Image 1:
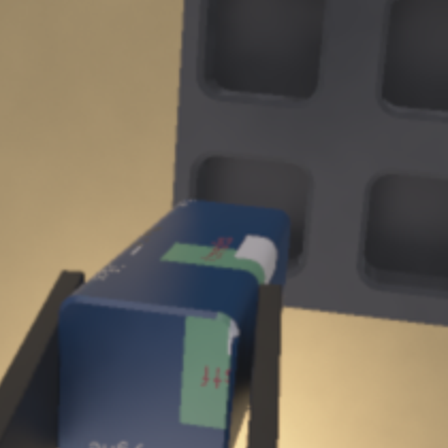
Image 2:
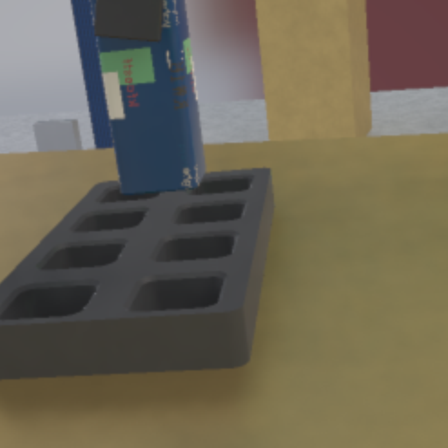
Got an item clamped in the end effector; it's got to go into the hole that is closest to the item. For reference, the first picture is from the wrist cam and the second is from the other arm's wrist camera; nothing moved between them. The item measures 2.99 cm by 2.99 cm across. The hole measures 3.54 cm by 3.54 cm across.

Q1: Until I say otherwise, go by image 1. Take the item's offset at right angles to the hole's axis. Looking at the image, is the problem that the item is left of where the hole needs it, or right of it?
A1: It's right of it.
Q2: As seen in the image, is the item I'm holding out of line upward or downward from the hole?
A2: downward
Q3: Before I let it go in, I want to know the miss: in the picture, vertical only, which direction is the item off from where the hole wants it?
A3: Down
